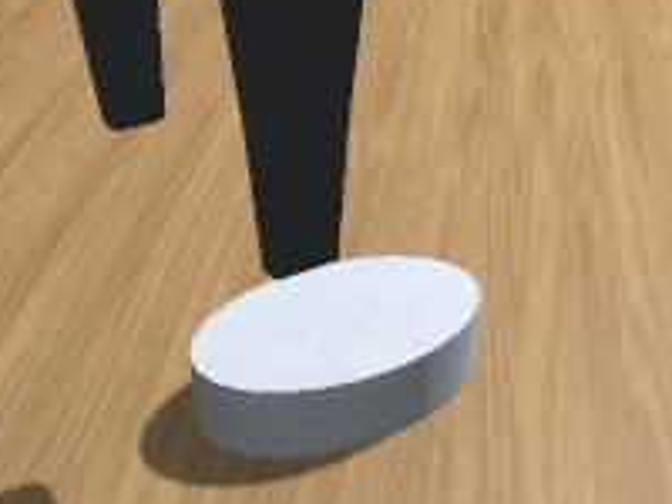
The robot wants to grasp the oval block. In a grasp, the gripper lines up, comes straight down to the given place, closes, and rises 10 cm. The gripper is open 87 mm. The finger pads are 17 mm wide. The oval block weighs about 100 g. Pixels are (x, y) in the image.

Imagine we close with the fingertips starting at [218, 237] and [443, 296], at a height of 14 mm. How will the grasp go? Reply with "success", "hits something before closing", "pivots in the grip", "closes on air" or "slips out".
hits something before closing
